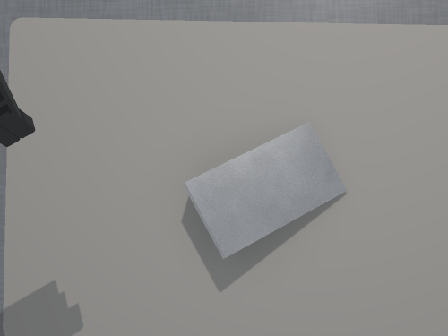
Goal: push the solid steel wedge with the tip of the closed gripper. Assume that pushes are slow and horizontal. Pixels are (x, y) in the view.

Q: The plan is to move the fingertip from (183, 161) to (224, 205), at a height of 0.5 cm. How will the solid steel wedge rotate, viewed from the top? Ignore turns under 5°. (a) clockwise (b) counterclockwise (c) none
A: b
